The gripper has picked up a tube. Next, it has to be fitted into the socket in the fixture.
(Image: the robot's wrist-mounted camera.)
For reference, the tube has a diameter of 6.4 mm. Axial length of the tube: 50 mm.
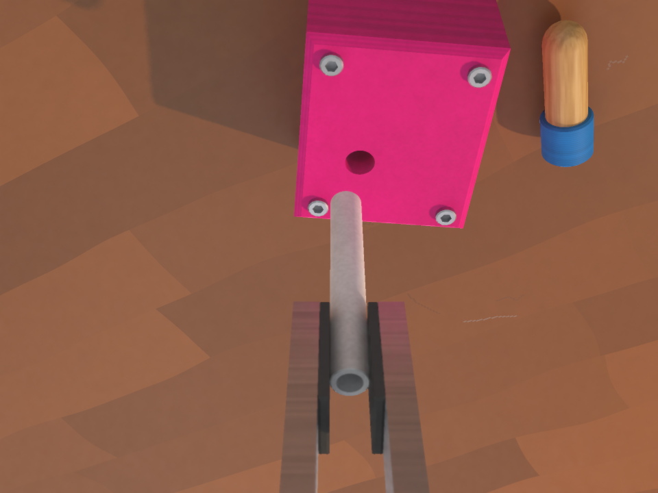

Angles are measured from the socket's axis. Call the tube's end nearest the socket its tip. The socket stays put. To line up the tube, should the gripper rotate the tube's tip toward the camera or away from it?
Rotate the tip 6° toward the camera.
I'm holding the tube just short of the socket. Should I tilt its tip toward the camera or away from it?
Toward the camera.
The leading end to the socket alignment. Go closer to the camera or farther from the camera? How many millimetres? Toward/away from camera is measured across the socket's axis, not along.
0.9 mm farther
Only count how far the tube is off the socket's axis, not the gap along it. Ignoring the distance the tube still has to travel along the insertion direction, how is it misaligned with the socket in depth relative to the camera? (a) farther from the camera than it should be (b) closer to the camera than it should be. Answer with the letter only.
b
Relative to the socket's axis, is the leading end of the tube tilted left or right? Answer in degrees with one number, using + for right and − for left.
-1
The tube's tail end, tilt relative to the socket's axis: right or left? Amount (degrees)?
1 degree right
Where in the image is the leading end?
(345, 203)
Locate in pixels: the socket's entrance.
(359, 162)
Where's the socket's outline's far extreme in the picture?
(360, 174)
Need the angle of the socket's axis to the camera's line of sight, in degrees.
37
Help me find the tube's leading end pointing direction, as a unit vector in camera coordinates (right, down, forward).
[0.00, -0.61, 0.79]
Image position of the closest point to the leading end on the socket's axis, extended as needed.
(361, 207)
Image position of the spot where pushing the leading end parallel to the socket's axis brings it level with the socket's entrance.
(345, 159)
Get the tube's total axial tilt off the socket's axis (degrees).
6
